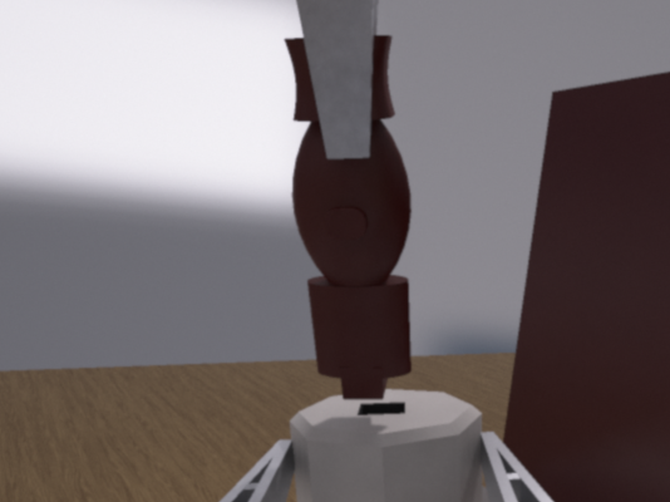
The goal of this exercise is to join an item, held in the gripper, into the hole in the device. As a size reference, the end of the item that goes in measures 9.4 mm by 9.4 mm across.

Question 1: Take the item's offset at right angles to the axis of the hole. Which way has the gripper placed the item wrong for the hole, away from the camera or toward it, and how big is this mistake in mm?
Toward the camera, 4.9 mm.
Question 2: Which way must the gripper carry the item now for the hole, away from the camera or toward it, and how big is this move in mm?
Away from the camera, 4.9 mm.
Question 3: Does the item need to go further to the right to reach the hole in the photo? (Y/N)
Y
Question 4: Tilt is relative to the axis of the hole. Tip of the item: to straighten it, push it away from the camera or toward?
Toward
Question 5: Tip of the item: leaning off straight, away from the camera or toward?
Away
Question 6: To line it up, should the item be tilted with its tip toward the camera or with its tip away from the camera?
Tilt it 15° with its tip toward the camera.
